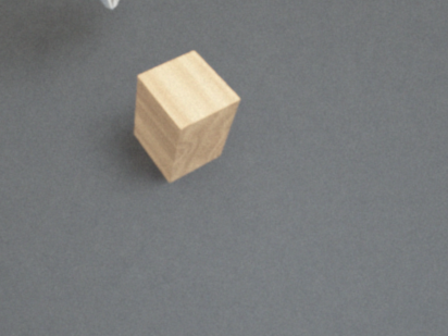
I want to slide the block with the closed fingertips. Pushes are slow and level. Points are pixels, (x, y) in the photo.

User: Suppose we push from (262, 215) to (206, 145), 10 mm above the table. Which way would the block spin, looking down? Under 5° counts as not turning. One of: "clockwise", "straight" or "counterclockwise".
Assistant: counterclockwise
